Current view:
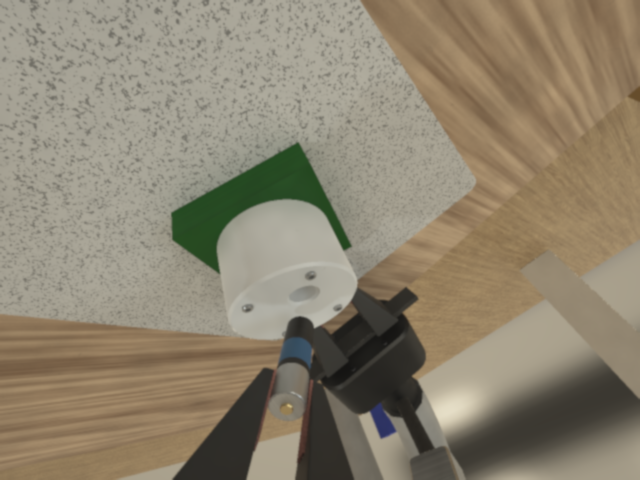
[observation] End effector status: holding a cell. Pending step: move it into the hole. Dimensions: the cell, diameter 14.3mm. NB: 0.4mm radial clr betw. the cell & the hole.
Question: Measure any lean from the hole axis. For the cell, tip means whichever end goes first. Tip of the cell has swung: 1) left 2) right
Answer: 2
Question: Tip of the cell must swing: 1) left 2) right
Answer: 1
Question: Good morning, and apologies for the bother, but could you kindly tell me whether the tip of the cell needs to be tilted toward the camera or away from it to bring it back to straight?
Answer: Toward
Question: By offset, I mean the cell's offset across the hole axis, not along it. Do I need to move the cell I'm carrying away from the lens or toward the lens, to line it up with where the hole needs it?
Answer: I need to move it toward the lens.
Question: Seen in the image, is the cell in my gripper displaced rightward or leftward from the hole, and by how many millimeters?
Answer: Leftward, 7 mm
